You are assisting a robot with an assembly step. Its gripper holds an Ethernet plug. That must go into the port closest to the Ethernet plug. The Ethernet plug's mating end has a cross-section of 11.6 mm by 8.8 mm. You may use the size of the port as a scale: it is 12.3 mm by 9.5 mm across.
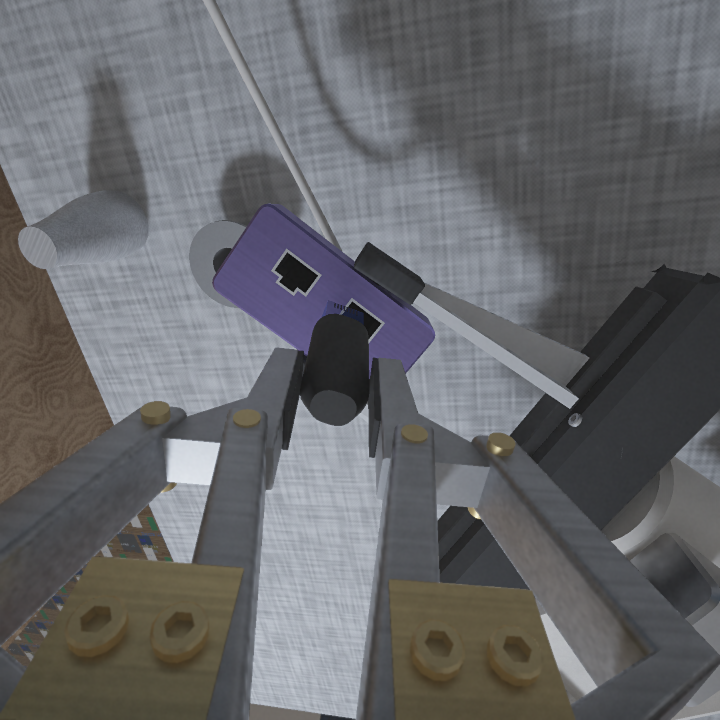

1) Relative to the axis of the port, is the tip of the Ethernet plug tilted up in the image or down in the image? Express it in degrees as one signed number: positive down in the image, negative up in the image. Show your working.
Tip at (342, 315)
30 mm back along its center line: (337, 363)
If it were straight, that would be at (335, 341)
The difference has a component of 22.2 px down in the image
At about 3.81 px/mm, that's 22.2 / 3.81 = 5.8 mm
Its tail end leans asin(5.8 / 30) = 11° that way, so its tip points up in the image
Final answer: -11

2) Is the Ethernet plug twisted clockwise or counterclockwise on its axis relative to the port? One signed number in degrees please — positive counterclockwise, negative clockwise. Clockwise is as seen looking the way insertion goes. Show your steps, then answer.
Across its tip, its midline runs from (324, 309) to (359, 321)
Matched to the port, that would run from (326, 304) to (357, 325)
So it's rolled about 16° counterclockwise
Final answer: 16

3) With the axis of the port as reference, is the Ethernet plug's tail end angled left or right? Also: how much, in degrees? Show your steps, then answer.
Tip at (342, 315)
30 mm back along its center line: (337, 363)
If it were straight, that would be at (335, 341)
The difference has a component of 1.9 px right
At about 3.97 px/mm, that's 1.9 / 3.97 = 0.5 mm
Its tail end leans asin(0.5 / 30) = 1° that way, so its tip points left
Final answer: 1° right

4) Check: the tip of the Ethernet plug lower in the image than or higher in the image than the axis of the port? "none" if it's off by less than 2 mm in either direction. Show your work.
Tip at (342, 315), port at (360, 320)
Gap along the axis ≈ 12.1 mm
Pushed straight in, it lands at (344, 307)
Its miss has a component of 13.4 px up in the image
Scale that way ≈ 2.94 px/mm
Offset = 13.4 / 2.94 = 4.6 mm
Final answer: Higher

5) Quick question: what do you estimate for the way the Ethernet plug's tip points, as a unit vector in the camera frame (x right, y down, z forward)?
[0.01, -0.49, 0.87]

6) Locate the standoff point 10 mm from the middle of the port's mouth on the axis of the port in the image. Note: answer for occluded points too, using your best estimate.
(359, 328)

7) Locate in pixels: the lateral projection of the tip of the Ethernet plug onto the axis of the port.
(359, 329)
